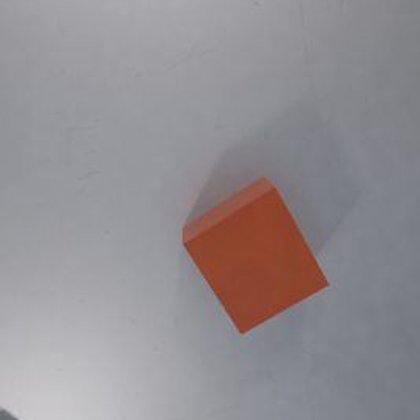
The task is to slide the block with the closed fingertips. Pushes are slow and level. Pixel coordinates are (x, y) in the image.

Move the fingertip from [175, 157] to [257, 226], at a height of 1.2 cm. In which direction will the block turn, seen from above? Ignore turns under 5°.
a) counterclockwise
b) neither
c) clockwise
c
